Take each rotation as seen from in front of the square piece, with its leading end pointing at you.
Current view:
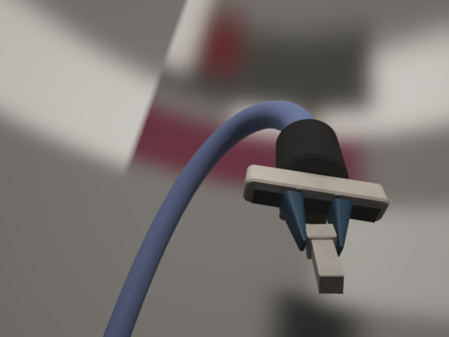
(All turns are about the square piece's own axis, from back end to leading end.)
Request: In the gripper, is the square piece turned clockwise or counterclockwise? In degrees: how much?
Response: 13 degrees counterclockwise

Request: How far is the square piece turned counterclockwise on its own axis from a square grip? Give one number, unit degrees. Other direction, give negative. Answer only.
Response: 13
